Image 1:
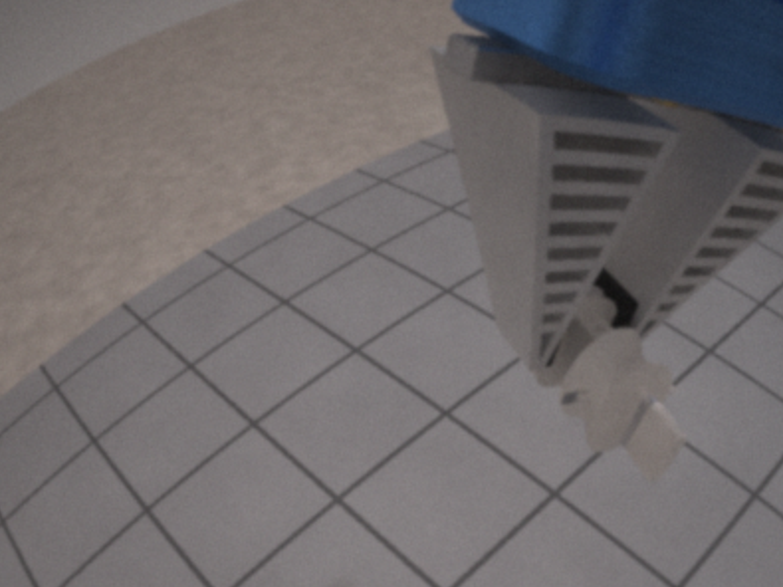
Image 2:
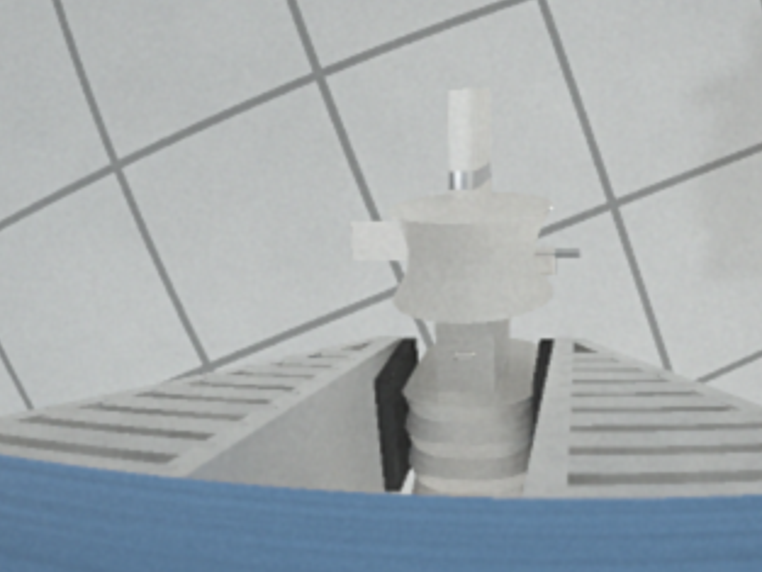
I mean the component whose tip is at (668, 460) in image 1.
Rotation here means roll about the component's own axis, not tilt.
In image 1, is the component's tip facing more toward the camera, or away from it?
Toward
